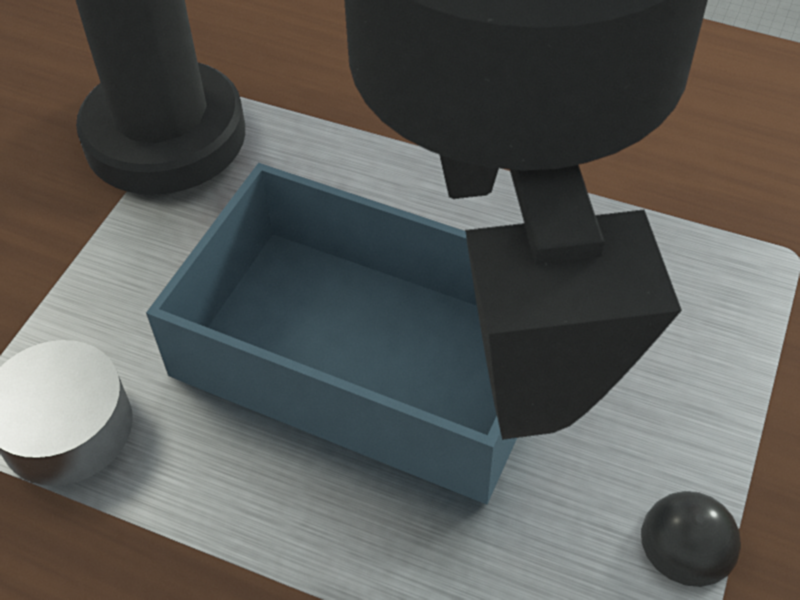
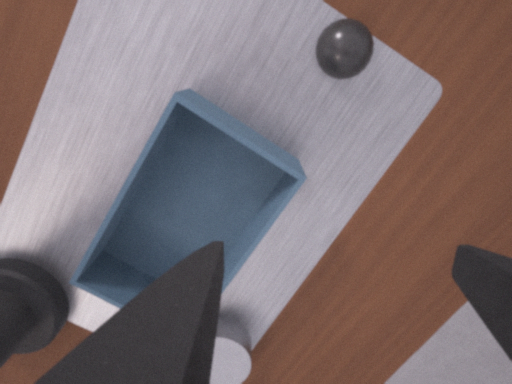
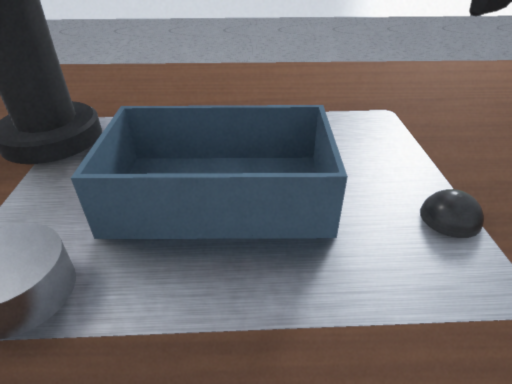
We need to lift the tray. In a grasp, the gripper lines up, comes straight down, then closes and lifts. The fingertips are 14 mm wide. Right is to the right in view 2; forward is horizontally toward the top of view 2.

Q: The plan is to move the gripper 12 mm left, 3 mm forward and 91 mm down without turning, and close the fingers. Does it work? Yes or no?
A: No

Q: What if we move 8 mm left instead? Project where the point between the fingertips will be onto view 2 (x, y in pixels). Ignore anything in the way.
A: (320, 256)

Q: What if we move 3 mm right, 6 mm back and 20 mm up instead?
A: (358, 301)
